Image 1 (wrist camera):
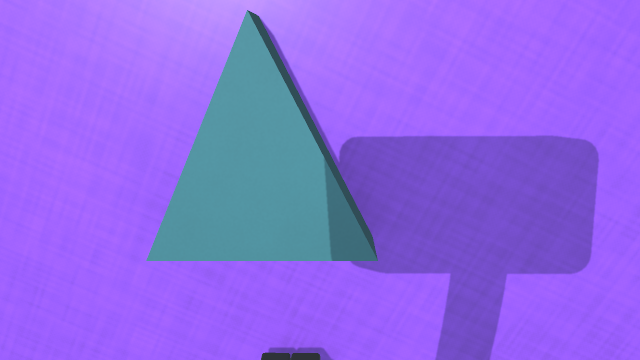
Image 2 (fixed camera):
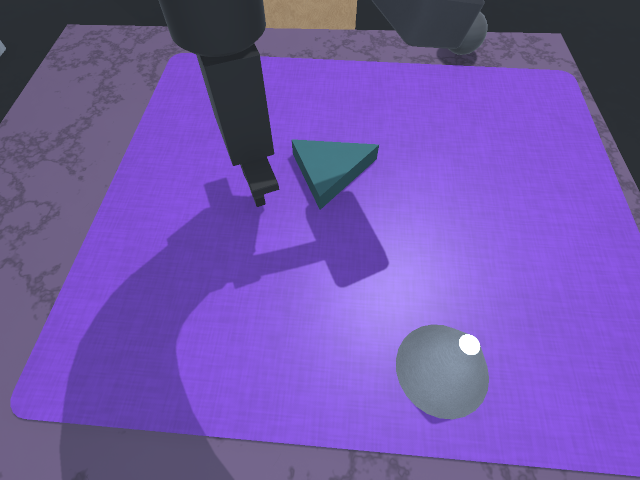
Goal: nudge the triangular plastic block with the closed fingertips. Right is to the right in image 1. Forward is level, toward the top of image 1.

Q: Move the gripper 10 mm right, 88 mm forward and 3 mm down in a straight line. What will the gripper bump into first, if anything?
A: The triangular plastic block
